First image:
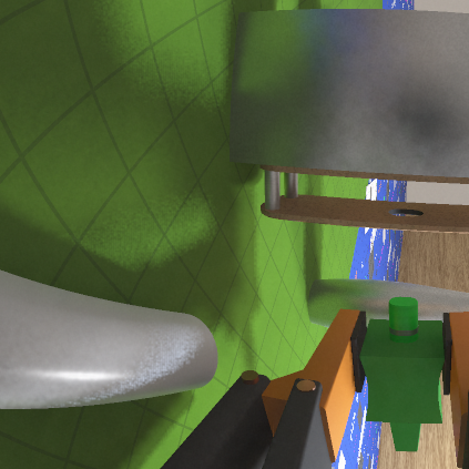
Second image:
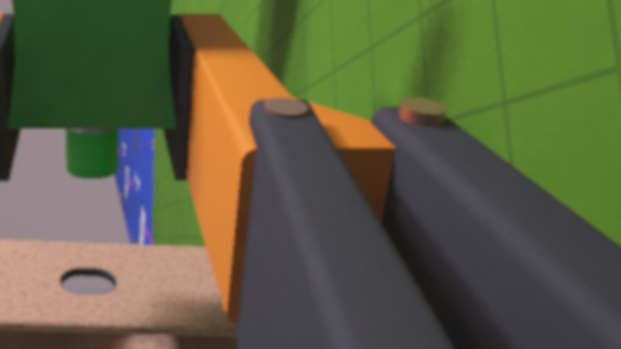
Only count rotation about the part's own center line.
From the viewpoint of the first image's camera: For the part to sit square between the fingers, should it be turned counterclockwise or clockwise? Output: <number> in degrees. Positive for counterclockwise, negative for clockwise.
0

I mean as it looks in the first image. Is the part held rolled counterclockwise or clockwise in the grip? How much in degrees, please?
0 deg

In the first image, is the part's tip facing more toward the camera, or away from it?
Toward

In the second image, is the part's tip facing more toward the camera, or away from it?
Away
